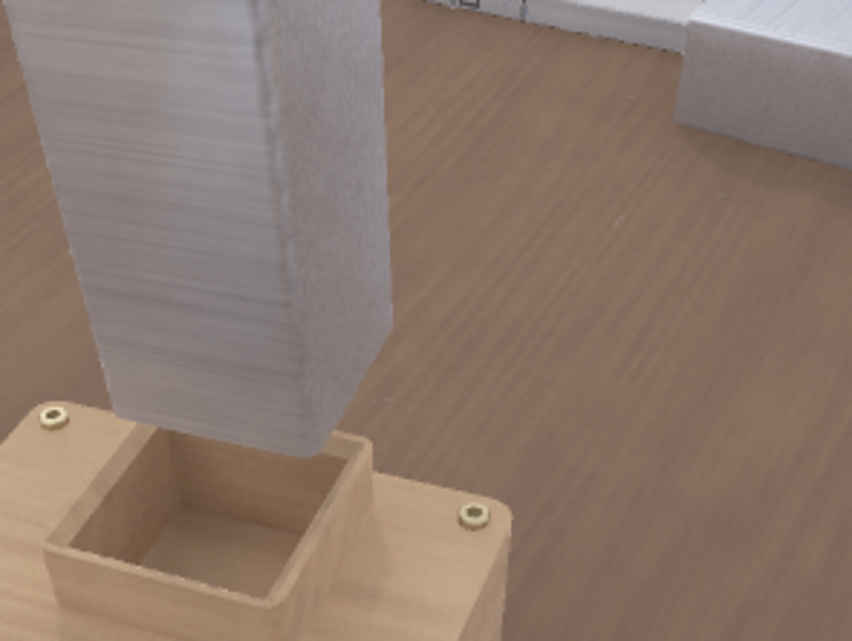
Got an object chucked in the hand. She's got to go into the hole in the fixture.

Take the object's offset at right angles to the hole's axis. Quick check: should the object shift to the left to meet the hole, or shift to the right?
It should shift to the left.
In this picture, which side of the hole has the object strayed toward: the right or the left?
It has strayed toward the right.
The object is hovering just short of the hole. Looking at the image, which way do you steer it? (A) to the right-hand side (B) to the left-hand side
B
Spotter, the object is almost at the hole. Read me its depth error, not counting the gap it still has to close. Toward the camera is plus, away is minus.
-5 mm
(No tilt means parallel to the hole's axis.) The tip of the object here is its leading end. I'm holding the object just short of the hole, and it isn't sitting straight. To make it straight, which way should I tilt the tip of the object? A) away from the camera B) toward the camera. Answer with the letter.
B
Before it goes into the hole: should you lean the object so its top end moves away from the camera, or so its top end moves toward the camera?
away
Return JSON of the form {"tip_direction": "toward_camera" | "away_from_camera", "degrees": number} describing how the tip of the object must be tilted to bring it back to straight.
{"tip_direction": "toward_camera", "degrees": 3}
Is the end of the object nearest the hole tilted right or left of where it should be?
right
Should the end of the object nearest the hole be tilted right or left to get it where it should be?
left
